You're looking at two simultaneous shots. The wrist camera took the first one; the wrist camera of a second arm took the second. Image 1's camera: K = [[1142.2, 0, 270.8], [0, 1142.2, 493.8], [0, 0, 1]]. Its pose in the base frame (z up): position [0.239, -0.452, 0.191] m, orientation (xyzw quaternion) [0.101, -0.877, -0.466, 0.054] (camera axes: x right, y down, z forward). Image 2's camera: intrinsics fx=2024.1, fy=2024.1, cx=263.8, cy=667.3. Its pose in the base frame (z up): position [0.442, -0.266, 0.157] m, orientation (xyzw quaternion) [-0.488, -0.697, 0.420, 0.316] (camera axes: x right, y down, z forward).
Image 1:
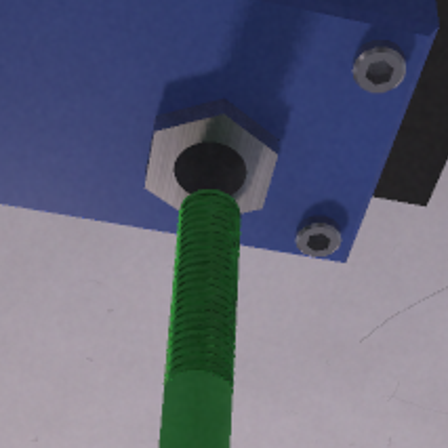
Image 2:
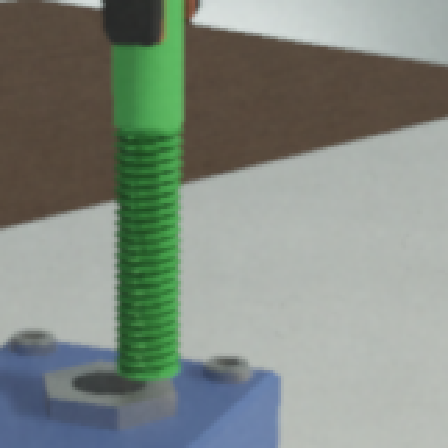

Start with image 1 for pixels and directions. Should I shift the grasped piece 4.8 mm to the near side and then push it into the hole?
Yes. It's already straight, so go ahead.
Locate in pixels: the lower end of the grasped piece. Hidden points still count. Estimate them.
[210, 211]
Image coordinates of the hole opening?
[210, 171]
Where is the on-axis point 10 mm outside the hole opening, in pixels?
[207, 227]
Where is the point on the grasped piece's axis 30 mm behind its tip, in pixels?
[197, 395]
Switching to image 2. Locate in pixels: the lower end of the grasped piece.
[147, 370]
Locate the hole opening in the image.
[108, 383]
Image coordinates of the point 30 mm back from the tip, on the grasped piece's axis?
[147, 119]
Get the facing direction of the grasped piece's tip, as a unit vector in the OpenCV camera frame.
[-0.03, 0.89, 0.46]
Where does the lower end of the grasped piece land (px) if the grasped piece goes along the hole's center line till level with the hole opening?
[147, 386]
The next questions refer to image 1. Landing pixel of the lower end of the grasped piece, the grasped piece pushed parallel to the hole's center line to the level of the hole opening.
[210, 201]
